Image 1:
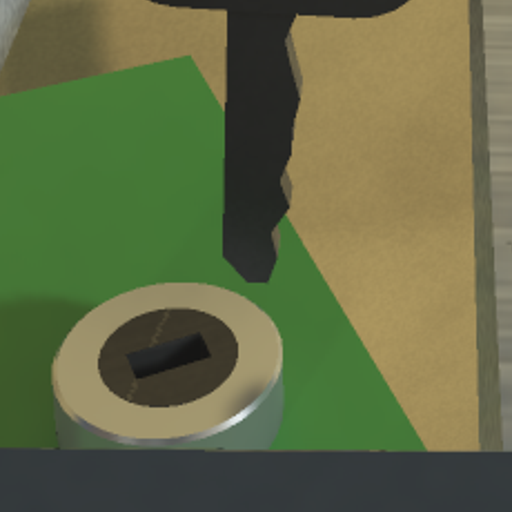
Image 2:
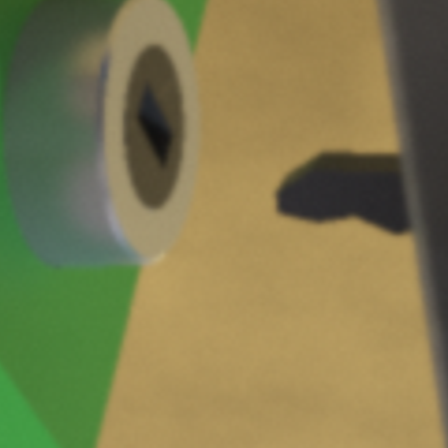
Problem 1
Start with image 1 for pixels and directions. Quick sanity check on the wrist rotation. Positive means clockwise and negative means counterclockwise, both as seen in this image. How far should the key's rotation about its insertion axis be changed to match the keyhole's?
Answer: -25.4°
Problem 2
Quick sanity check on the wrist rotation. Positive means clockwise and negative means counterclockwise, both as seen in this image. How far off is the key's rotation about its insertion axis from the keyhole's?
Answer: 25.4°
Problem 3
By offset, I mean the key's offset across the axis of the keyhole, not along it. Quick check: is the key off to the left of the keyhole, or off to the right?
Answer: It's off to the right.
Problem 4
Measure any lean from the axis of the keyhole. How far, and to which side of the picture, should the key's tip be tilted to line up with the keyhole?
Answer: 1.8° to the right
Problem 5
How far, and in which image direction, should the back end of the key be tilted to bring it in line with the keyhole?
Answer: 1.8° to the left
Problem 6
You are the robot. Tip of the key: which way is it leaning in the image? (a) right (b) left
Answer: b
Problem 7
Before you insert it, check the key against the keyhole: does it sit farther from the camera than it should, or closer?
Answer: Farther
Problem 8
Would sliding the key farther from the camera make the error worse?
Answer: Yes
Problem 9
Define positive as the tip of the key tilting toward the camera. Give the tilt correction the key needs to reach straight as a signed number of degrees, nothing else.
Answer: 3.6
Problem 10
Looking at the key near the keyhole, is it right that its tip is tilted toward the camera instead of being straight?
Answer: No
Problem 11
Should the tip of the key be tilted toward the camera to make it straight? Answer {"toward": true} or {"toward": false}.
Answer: {"toward": true}
